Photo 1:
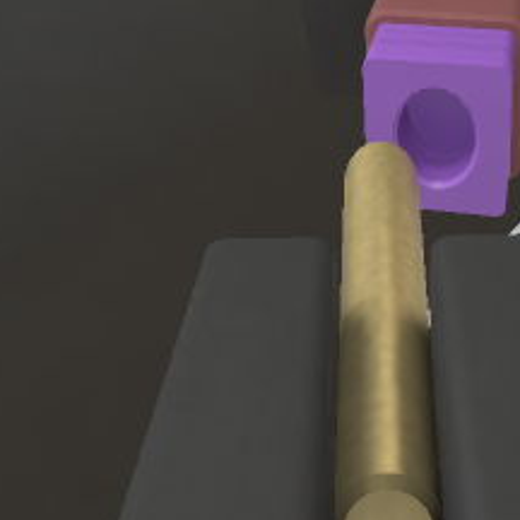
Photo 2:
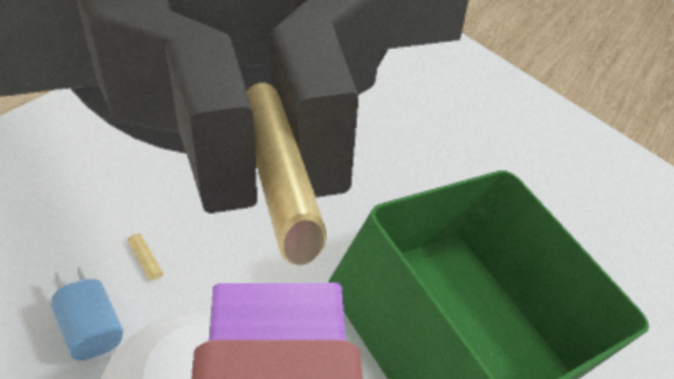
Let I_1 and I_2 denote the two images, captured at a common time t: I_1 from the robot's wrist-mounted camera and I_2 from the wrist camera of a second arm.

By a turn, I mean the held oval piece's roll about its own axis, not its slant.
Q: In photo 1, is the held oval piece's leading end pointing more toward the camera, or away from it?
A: away
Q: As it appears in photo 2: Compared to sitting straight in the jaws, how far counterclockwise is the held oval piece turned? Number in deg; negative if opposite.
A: 0
